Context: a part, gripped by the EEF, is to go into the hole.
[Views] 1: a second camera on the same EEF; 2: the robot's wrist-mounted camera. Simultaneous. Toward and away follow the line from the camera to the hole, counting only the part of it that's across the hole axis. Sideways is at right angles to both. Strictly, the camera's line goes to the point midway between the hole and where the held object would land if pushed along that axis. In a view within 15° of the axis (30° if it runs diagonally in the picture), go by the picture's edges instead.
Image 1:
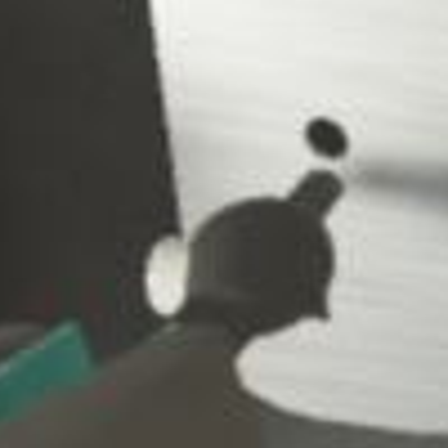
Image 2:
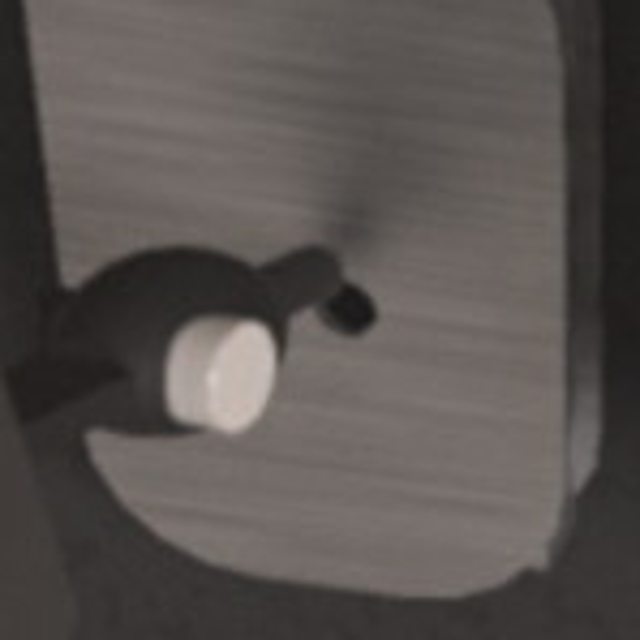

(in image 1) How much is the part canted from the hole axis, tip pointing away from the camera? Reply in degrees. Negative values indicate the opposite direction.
1
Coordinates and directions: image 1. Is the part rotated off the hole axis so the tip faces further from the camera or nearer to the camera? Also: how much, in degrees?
further, 1 degree
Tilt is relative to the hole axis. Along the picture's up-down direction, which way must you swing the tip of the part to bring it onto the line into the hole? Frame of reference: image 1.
Downward
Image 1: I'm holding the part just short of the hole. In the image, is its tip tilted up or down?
Up
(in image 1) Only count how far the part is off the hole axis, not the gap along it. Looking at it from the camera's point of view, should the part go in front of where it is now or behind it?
front
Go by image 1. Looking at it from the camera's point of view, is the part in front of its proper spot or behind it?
behind
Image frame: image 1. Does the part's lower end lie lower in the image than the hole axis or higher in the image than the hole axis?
lower
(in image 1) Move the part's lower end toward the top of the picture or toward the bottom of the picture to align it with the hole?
up
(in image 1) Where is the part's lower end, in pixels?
x=324, y=184
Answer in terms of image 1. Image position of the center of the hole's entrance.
x=326, y=138
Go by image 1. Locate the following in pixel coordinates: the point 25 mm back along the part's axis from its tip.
x=230, y=305
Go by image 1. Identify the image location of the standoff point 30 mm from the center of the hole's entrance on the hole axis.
x=157, y=232
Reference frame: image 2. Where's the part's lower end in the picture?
x=317, y=270
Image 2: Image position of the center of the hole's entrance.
x=344, y=308
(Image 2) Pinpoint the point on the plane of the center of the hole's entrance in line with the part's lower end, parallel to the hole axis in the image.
x=331, y=256
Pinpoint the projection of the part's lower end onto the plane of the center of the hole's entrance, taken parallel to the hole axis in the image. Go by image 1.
x=336, y=177
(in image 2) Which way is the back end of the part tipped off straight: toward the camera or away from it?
The back end is tipped toward the camera.
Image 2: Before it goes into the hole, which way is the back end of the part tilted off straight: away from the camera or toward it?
The back end is tilted 2° toward the camera.
